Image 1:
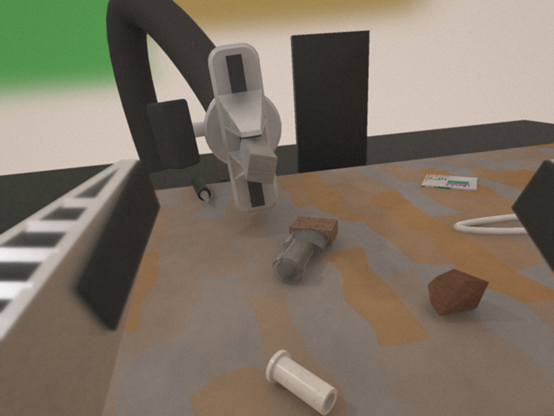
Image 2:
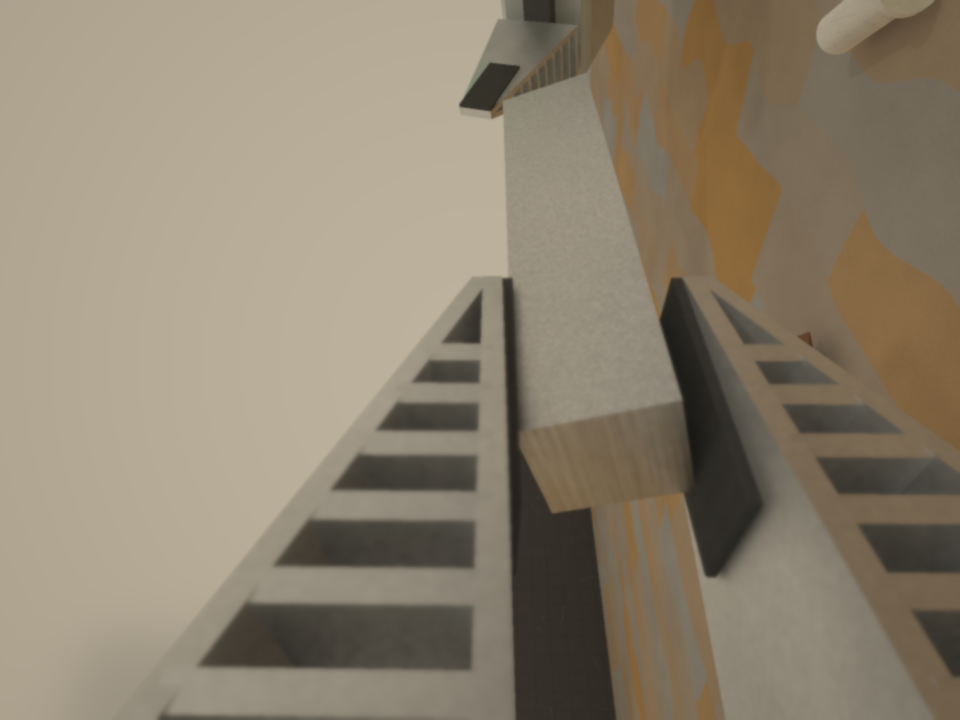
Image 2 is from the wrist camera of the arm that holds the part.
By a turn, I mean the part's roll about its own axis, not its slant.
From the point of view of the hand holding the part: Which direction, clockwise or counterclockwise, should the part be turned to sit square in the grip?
clockwise
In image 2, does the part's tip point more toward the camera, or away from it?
away
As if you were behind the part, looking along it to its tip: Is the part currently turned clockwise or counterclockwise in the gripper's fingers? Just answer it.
counterclockwise
